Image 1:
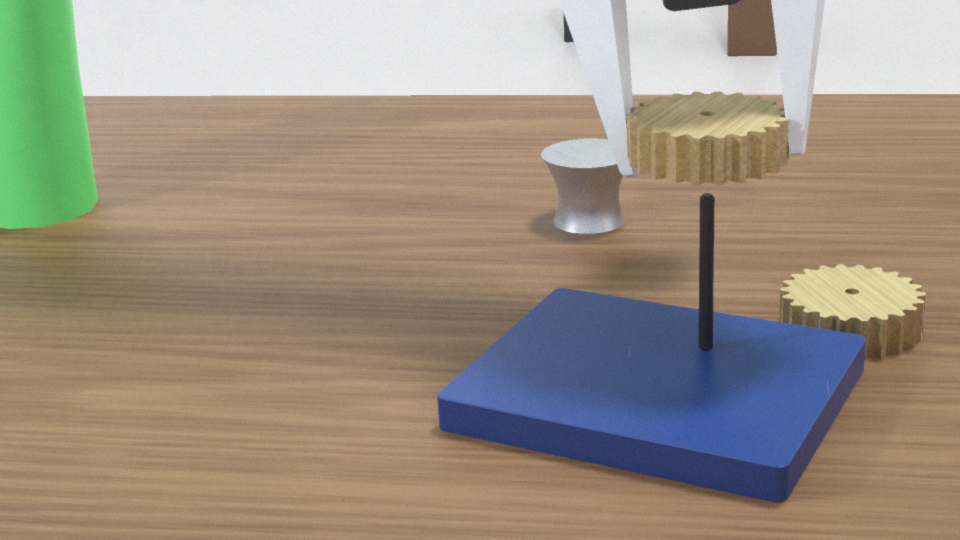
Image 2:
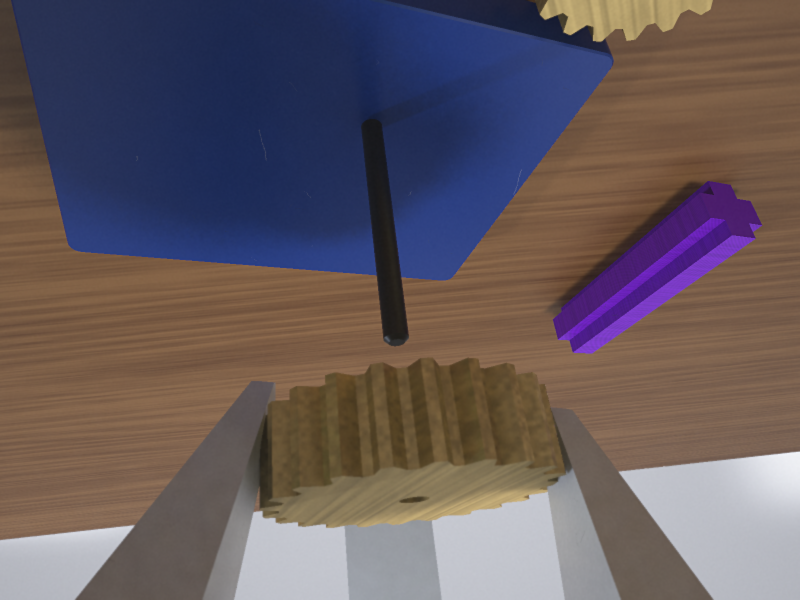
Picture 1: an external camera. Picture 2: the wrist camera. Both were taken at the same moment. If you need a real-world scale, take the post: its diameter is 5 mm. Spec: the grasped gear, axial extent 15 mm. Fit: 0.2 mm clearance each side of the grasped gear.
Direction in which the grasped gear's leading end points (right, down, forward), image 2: [-0.11, -0.87, 0.47]
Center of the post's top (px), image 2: [396, 342]
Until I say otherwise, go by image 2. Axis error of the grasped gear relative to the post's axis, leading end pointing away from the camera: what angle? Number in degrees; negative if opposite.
0.0
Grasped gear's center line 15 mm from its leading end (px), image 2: [414, 497]
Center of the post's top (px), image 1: [707, 194]
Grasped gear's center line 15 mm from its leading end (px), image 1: [707, 115]
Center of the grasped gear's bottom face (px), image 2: [404, 414]
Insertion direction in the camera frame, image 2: [-0.11, -0.87, 0.47]
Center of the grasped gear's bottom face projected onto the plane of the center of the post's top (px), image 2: [396, 348]
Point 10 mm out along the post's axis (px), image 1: [707, 166]
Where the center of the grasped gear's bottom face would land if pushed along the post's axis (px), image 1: [707, 197]
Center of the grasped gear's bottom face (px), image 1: [707, 158]
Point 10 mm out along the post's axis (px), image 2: [402, 391]
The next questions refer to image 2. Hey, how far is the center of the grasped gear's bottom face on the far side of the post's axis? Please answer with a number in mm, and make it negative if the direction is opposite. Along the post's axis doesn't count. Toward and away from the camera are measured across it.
2.6
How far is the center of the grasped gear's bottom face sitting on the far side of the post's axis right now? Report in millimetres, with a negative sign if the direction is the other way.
2.6
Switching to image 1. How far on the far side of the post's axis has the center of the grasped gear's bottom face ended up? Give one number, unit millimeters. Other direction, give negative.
-2.6
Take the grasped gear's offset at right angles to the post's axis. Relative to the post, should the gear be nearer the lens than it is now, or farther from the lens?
Farther
